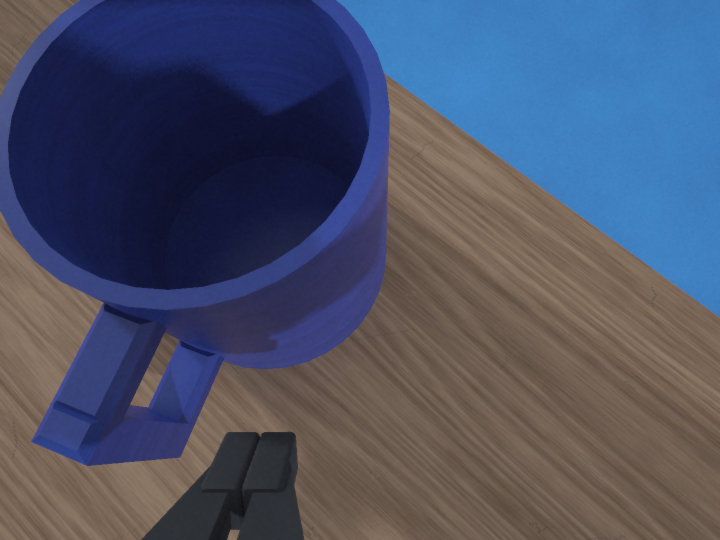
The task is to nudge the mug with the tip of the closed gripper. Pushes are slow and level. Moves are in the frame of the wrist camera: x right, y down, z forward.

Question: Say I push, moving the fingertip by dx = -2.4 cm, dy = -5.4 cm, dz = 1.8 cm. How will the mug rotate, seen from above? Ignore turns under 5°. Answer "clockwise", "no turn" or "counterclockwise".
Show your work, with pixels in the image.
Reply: The push goes from (262, 450) to (171, 188).
In the image, it goes mostly up.
The center of mass is at (238, 232). Projected to the push's height, it's at (210, 191).
The push's line passes left of the center of mass.
Pushing up, left of the center of mass, turns it clockwise.
Answer: clockwise

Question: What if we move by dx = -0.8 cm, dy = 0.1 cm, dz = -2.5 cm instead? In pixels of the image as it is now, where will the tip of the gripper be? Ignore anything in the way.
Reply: (179, 513)
